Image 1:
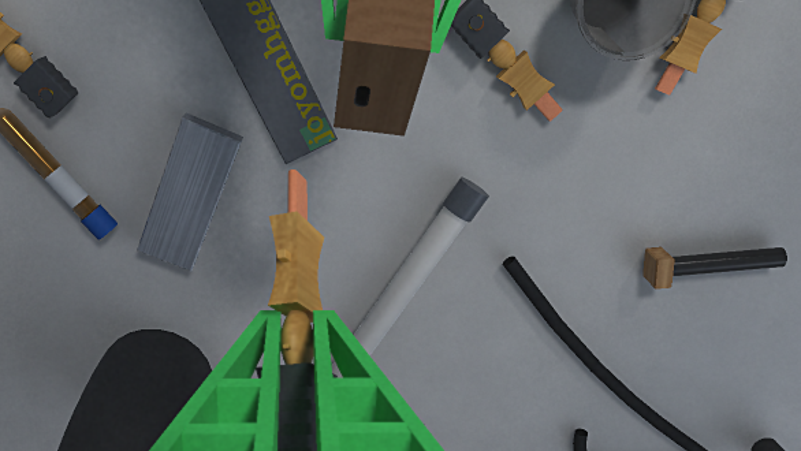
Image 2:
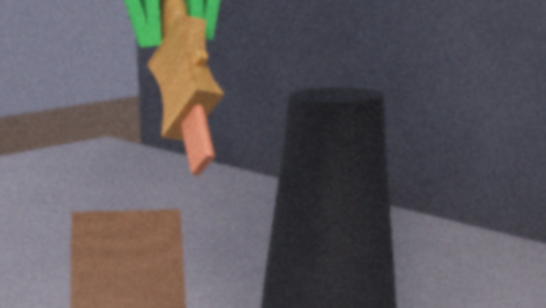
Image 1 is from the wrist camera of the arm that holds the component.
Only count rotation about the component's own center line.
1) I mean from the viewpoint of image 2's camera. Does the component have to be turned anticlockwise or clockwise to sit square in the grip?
anticlockwise

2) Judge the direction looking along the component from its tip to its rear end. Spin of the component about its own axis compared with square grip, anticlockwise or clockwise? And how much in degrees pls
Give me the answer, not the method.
clockwise, 23°

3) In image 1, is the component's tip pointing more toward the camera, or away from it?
away

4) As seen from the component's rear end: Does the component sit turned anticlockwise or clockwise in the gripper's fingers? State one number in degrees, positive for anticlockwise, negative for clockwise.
23
